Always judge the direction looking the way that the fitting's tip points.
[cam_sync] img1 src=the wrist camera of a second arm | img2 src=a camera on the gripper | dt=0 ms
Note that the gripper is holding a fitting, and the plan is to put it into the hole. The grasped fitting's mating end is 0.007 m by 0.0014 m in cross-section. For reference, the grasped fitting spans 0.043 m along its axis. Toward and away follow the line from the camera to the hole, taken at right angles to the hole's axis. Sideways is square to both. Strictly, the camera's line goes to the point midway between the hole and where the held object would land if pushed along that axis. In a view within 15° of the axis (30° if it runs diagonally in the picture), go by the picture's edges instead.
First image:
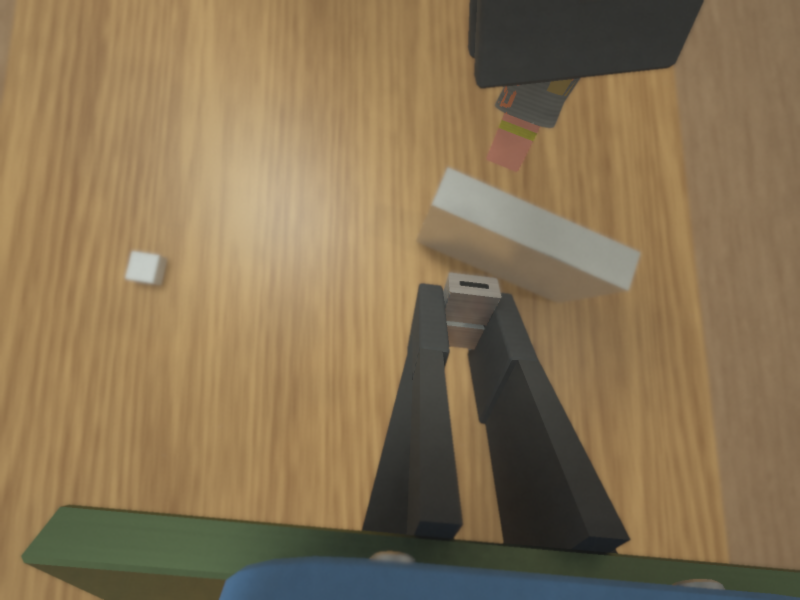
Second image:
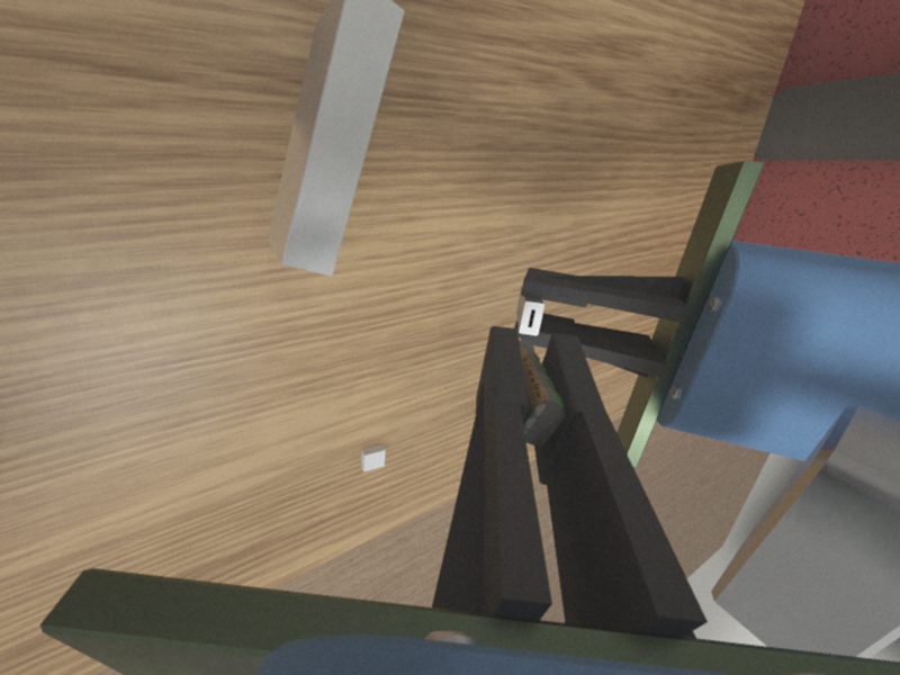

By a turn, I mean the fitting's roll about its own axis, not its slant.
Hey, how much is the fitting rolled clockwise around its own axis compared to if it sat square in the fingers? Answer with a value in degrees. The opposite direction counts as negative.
+22
